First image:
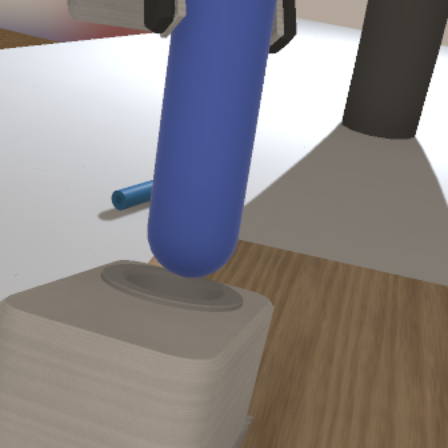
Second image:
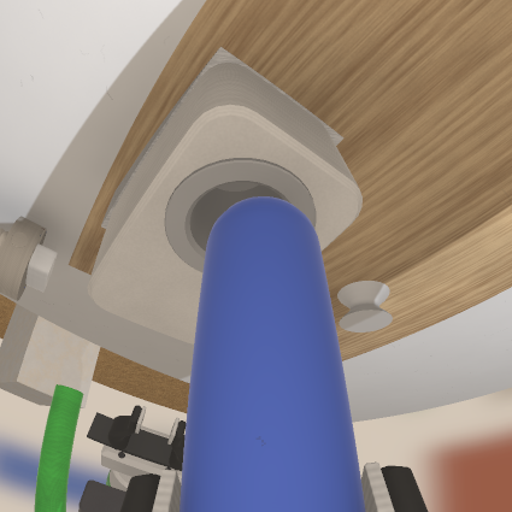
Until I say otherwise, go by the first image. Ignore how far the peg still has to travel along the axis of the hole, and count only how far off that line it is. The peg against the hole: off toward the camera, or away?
away

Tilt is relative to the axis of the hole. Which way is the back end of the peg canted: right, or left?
It's canted left.

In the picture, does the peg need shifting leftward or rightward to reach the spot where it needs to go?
It needs shifting leftward.

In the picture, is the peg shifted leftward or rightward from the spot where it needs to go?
It's shifted rightward.

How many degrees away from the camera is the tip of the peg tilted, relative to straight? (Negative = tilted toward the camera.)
2°

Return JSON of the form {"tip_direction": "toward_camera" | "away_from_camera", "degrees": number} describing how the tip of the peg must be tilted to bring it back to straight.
{"tip_direction": "toward_camera", "degrees": 2}
